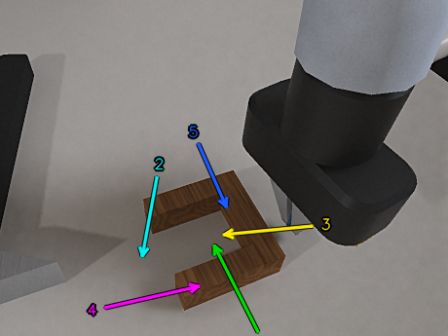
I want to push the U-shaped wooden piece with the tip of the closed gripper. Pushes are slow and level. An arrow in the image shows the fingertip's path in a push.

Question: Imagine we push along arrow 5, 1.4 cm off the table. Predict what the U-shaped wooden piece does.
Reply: It slides, and turns clockwise by about 10° (seen from above).
